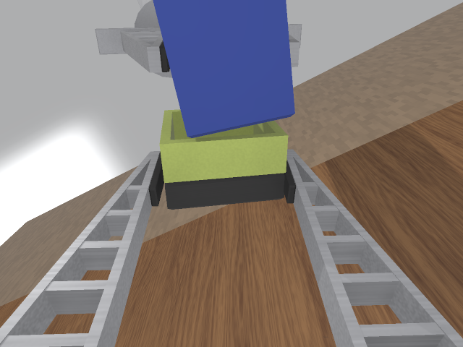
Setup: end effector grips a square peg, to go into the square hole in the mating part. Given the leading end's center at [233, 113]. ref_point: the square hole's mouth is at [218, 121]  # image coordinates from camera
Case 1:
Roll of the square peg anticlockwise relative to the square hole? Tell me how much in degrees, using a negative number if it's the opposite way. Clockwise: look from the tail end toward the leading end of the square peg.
0
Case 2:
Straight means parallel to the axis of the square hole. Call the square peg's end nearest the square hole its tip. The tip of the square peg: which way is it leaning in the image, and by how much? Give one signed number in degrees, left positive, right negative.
-9°
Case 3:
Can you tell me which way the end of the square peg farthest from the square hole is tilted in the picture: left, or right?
Left
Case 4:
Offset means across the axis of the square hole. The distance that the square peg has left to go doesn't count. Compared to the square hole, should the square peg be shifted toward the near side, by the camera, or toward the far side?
Toward the far side, 4.5 mm.
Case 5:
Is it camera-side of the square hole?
Yes.
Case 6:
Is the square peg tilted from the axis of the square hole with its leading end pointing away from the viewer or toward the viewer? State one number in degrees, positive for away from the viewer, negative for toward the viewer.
1
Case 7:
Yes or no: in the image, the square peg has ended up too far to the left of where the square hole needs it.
No
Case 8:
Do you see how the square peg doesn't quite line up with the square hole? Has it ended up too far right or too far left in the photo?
It's ended up too far right.
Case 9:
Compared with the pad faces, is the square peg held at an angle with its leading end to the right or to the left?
right
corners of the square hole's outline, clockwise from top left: [172, 111], [253, 107], [275, 132], [170, 140]
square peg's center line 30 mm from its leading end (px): [217, 17]
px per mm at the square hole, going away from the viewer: 0.8
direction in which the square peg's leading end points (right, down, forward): [0.17, 0.87, 0.46]
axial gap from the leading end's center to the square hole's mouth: 3.8 mm
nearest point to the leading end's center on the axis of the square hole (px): [217, 110]
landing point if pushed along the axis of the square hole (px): [233, 124]
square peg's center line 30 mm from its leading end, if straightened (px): [232, 16]
